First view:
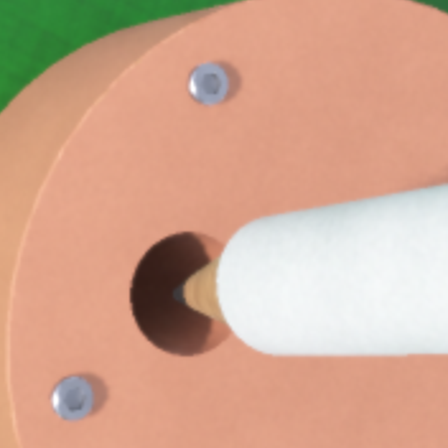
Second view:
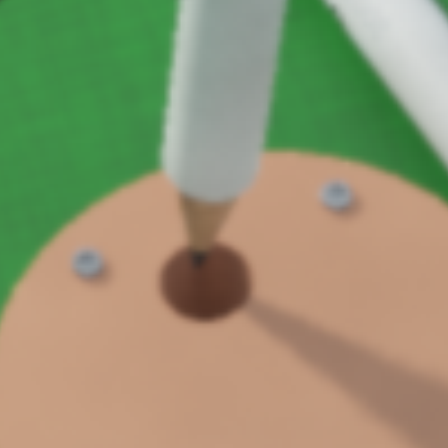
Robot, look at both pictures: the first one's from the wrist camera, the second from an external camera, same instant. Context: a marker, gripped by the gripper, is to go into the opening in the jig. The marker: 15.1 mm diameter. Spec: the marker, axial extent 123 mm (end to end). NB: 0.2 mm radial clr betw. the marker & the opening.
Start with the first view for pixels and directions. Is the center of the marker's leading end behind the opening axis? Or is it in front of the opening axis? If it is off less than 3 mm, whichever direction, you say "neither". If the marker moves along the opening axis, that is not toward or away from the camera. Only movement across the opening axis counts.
neither
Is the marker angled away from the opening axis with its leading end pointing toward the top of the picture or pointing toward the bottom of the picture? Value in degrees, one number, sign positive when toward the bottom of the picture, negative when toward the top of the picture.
7
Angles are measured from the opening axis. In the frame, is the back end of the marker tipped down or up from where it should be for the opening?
up
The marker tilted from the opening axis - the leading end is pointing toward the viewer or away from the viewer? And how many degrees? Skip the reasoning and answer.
1 degree toward
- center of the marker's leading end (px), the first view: (178, 294)
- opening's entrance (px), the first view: (188, 293)
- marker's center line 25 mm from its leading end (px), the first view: (271, 285)
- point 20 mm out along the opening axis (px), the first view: (253, 307)
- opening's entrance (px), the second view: (205, 281)
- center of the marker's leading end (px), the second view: (197, 264)
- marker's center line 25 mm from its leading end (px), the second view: (210, 169)
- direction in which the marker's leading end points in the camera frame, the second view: [-0.09, 0.41, 0.91]
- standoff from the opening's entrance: 2.2 mm
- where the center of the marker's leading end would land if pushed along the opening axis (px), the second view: (197, 272)
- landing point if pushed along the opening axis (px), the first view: (171, 292)
